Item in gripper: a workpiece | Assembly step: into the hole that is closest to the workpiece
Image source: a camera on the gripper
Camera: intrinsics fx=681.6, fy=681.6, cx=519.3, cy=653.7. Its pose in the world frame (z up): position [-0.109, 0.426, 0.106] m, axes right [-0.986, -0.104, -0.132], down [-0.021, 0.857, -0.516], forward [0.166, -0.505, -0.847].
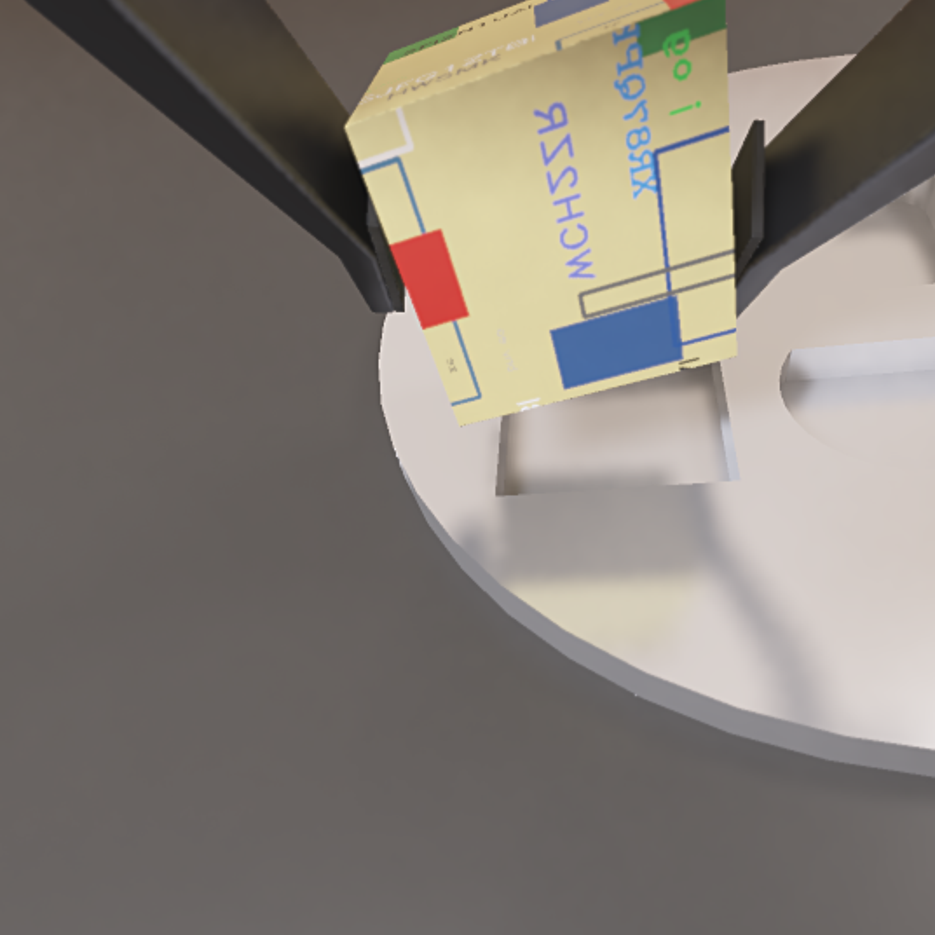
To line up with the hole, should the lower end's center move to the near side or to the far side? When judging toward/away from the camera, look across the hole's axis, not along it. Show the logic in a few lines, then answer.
Lower end at [583, 328], hole at [611, 407]
Gap along the axis ≈ 21.6 mm
Pushed straight in, it lands at [589, 424]
Its miss has a component of 15.7 px to the near side
Scale that way ≈ 3.25 px/mm
Offset = 15.7 / 3.25 = 4.8 mm
Final answer: far side
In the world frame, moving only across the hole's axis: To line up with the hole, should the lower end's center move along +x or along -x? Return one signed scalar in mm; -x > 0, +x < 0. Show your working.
Move right ≈ 4.7 mm, along [-1.00, -0.07, 0.00]
Move to the far side ≈ 4.8 mm, along [0.07, -1.00, 0.00]
x: 4.7 × -1.0 + 4.8 × 0.07 = -4.4 mm
Final answer: 4.4
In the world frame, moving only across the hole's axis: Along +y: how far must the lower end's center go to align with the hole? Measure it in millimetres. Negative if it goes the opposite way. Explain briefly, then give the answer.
Move right ≈ 4.7 mm, along [-1.00, -0.07, 0.00]
Move to the far side ≈ 4.8 mm, along [0.07, -1.00, 0.00]
y: 4.7 × -0.07 + 4.8 × -1.0 = -5.1 mm
Final answer: -5.1
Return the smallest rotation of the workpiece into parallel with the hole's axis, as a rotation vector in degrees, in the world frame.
[-8, -9, 0]
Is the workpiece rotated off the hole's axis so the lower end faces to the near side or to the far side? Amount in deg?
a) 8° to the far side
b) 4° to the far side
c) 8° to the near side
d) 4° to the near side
c
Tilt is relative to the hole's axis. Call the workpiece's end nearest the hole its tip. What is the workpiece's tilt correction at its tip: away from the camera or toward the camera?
The tip needs 8° away from the camera.
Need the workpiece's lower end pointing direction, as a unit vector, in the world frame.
[-0.15, 0.13, -0.98]
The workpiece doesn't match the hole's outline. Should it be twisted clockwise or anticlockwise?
clockwise
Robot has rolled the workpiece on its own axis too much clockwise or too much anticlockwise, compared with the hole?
anticlockwise
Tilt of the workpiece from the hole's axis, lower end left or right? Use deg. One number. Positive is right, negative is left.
8
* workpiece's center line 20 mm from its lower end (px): [558, 205]
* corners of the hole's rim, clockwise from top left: [507, 347], [714, 328], [740, 480], [494, 496]
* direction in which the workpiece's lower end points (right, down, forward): [0.27, 0.62, 0.74]
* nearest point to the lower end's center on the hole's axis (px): [609, 310]
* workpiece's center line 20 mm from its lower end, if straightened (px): [576, 210]
